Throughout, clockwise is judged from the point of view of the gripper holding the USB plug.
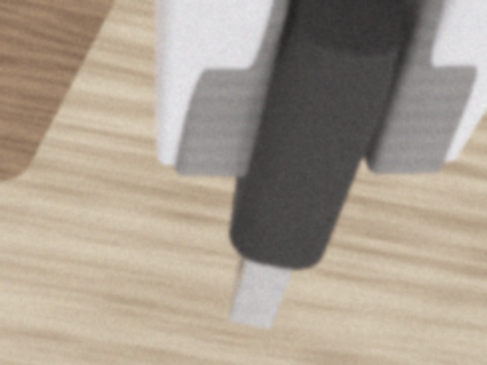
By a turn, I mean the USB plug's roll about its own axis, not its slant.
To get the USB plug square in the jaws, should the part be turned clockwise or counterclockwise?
Counterclockwise

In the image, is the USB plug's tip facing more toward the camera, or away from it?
Away
